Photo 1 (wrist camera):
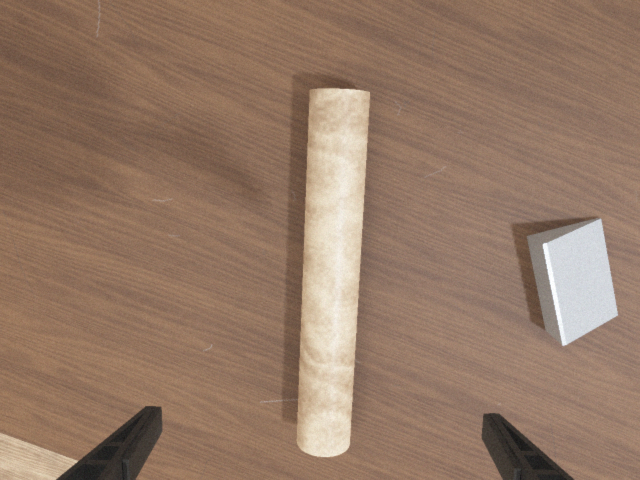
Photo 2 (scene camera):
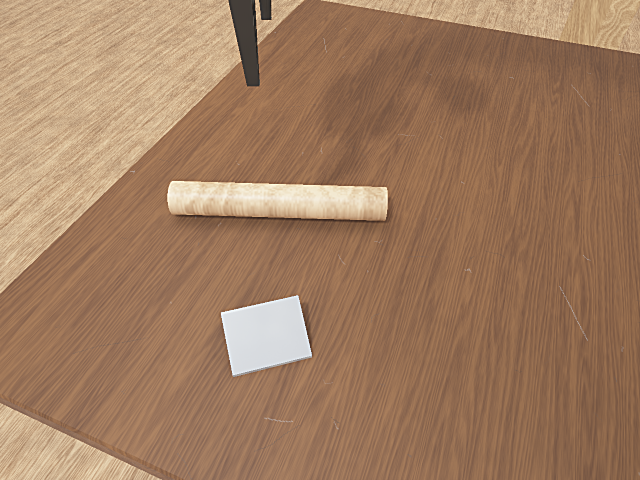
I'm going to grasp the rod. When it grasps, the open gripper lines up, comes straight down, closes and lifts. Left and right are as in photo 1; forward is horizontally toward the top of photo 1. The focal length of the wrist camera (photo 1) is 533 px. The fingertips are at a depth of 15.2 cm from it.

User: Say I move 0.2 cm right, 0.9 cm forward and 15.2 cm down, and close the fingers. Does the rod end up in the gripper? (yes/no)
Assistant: yes

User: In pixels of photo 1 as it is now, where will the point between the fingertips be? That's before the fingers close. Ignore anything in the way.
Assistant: [328, 266]

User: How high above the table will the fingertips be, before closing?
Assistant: 0.7 cm

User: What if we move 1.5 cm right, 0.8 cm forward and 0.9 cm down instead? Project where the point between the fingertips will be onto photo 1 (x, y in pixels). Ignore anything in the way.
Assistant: [371, 382]

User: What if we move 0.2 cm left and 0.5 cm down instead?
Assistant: [315, 413]

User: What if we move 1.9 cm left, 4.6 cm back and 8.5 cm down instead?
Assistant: [282, 416]

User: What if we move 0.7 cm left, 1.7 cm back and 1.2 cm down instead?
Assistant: [298, 453]

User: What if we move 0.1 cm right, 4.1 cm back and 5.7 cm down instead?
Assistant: [324, 440]

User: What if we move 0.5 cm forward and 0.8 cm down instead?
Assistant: [322, 391]

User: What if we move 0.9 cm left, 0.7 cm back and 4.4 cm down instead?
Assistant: [298, 376]
